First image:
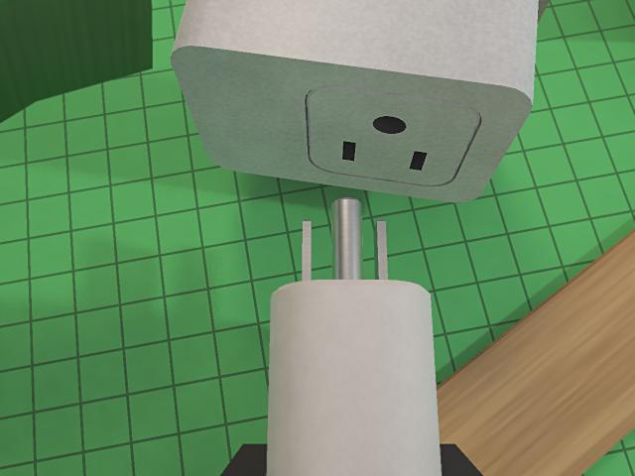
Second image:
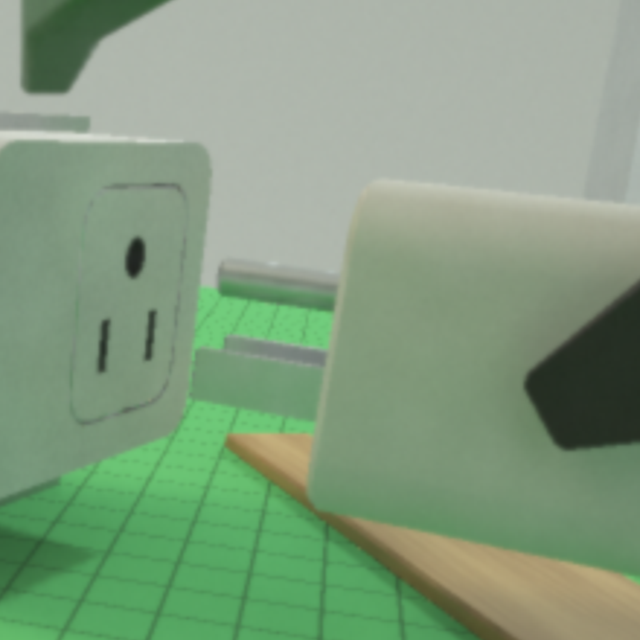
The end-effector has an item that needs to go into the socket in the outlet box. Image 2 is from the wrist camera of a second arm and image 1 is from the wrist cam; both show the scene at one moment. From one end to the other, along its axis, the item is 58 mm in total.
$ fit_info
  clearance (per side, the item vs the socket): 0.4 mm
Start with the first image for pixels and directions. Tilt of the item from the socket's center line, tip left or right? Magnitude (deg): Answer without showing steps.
Left, 9 degrees

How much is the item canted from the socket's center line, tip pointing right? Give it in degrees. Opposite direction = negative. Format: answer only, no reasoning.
-9

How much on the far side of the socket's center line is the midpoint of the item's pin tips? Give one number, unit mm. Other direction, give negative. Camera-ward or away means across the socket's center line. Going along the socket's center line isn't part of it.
+0.2

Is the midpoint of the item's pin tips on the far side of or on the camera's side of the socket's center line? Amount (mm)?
Far side, 0.2 mm

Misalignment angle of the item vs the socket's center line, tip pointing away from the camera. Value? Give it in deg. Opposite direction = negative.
-1

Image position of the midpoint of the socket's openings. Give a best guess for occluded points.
(385, 142)

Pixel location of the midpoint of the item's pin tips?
(344, 214)

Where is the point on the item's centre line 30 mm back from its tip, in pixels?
(347, 399)

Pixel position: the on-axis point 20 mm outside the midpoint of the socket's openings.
(370, 249)

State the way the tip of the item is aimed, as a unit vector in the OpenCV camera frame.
[0.00, -0.95, 0.31]

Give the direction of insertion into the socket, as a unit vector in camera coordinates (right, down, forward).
[0.16, -0.93, 0.32]

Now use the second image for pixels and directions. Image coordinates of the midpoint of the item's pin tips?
(214, 324)

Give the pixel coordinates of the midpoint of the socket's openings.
(131, 302)

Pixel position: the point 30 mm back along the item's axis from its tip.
(470, 364)

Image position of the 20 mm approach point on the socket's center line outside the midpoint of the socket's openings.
(272, 325)

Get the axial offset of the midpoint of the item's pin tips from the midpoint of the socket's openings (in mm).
14.5 mm

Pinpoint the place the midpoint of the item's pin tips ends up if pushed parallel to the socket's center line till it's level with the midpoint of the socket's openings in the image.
(111, 307)

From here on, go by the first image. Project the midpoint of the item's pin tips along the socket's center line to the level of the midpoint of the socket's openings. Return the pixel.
(356, 138)
